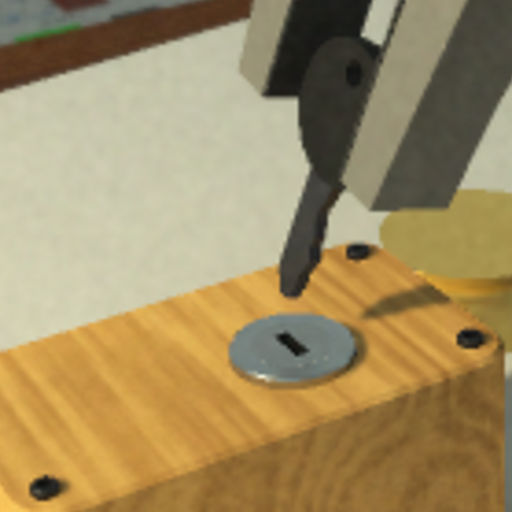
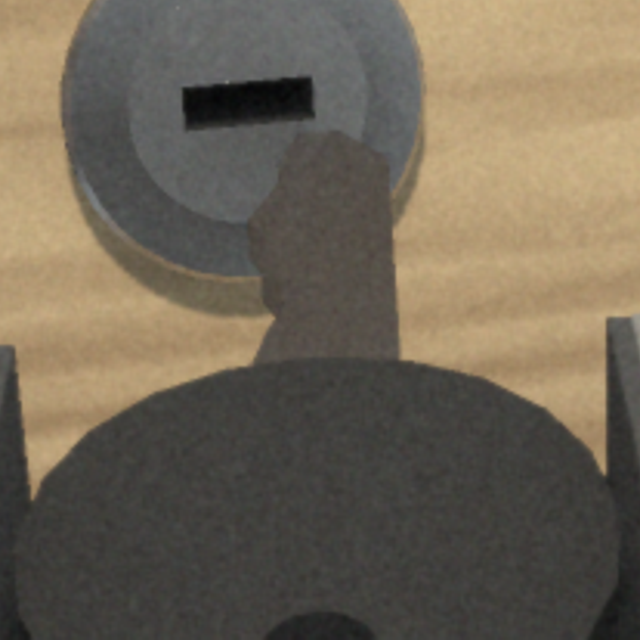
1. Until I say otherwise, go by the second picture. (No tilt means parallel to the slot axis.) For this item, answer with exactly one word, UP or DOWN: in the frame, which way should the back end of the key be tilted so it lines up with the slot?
UP
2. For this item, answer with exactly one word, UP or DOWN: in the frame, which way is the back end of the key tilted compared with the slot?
DOWN
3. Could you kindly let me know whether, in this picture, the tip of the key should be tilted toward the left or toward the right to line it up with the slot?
The tip should be tilted toward the left.
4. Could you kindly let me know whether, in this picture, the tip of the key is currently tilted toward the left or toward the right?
The tip is tilted toward the right.
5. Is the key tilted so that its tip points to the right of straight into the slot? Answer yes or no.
yes
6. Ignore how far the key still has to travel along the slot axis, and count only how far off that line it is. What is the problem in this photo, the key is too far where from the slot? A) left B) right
B
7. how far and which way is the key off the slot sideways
2.6 mm right
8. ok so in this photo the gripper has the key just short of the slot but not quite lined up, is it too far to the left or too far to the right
too far to the right
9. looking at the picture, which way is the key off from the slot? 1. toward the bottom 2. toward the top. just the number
1
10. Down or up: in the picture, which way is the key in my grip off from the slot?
down
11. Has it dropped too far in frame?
Yes
